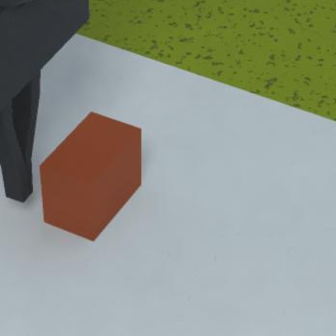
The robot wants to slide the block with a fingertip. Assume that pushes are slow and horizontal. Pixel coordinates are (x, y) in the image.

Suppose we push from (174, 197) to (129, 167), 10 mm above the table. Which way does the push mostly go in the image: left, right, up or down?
left

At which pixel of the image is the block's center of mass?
(92, 175)

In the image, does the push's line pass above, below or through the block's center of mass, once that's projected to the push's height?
Above it

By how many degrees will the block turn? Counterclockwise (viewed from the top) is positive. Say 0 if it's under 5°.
23
